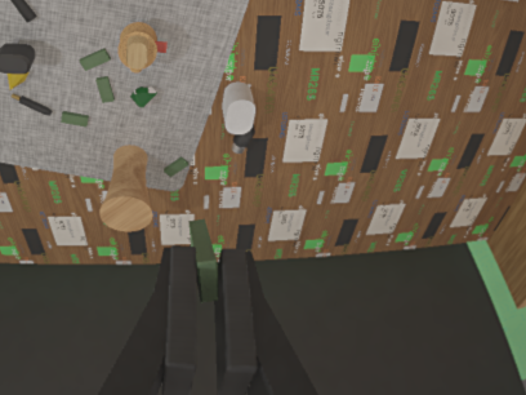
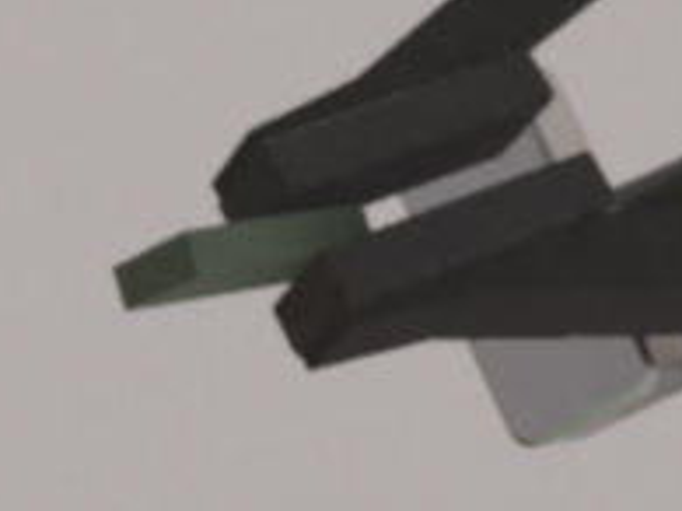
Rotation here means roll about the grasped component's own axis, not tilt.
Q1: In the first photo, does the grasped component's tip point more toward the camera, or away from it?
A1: Away
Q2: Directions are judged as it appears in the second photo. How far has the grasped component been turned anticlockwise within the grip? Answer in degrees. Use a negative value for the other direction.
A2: -10
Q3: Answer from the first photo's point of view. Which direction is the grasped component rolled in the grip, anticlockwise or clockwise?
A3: Anticlockwise
